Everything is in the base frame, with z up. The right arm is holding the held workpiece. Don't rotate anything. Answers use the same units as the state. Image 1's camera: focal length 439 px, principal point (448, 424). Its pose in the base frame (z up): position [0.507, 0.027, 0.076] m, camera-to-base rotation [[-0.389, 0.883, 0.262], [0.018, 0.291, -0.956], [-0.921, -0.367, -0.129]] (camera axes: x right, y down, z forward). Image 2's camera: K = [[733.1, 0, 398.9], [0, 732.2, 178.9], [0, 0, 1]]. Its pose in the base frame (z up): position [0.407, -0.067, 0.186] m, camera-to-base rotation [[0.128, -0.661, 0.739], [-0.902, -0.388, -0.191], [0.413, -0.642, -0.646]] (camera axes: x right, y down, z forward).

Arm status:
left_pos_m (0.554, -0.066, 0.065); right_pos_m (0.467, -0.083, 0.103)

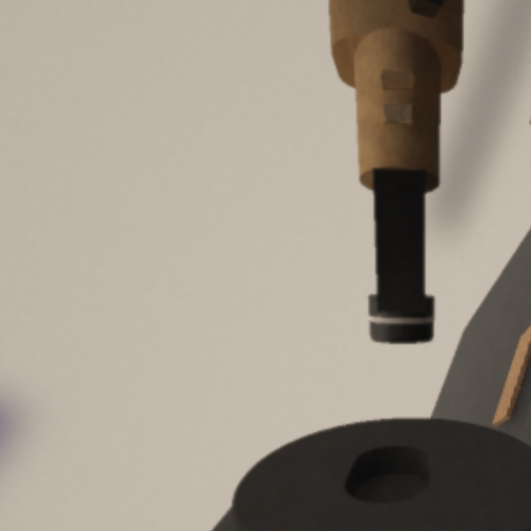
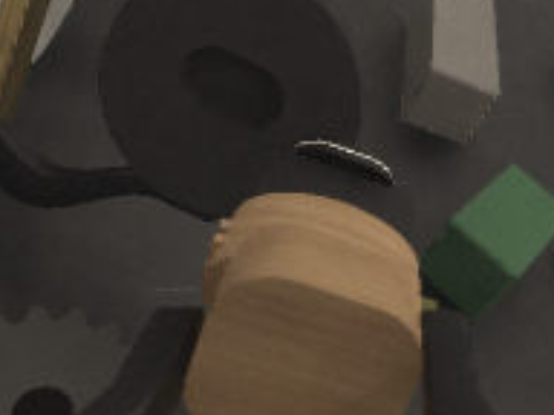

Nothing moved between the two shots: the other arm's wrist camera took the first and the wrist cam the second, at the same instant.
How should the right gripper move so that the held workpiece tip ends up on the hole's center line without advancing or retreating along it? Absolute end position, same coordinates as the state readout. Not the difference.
(0.469, -0.052, 0.103)
